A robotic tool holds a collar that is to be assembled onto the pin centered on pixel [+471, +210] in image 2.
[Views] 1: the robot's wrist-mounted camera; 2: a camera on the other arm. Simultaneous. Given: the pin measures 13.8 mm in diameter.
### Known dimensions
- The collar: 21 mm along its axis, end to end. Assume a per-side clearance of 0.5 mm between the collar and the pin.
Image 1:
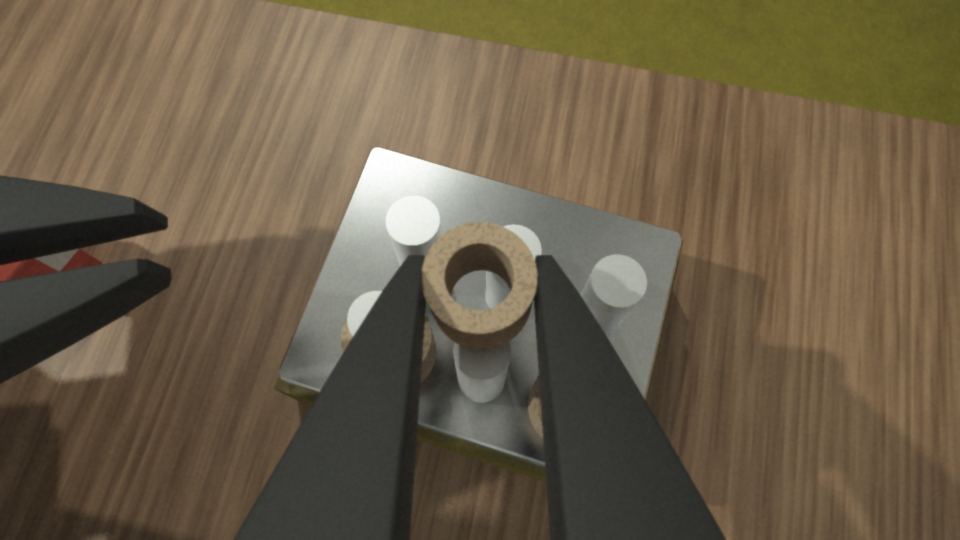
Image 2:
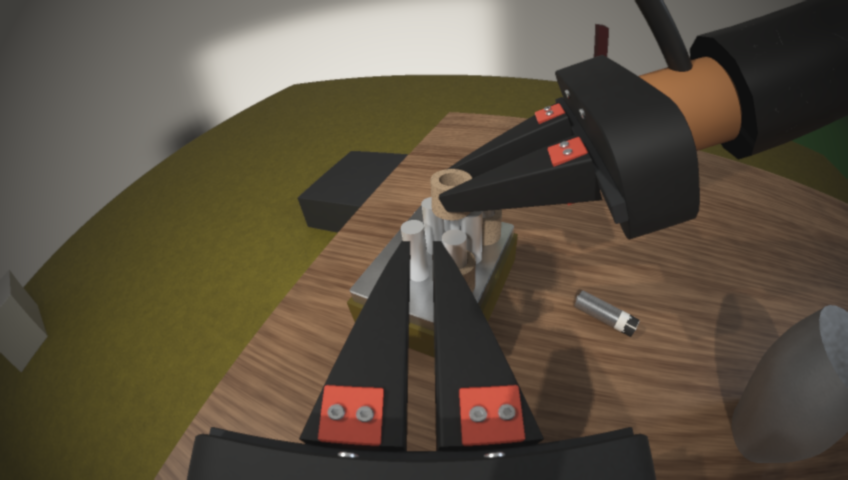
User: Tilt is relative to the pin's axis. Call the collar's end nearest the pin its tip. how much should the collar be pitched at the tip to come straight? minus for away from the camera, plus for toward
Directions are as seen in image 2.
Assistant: +2°
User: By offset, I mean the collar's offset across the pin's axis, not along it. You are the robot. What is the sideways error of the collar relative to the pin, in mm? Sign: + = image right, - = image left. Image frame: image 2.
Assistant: -12.2 mm
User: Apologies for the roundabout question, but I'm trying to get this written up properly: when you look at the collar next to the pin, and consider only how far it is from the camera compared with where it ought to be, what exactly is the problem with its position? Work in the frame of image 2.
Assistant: It's too far from the camera
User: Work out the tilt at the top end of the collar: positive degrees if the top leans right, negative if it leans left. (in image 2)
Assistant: +3°
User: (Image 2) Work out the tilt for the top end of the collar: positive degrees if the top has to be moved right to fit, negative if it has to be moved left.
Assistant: -3°
